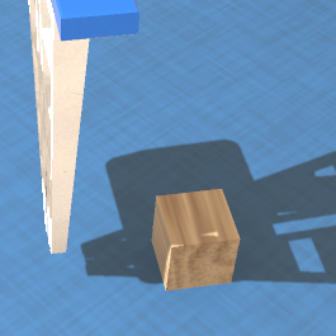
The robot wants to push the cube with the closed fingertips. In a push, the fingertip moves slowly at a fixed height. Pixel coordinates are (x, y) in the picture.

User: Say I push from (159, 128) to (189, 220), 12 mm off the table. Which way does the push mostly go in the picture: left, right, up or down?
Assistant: down

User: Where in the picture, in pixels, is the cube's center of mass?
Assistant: (193, 239)

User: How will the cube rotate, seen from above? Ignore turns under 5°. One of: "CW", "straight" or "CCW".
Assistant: straight
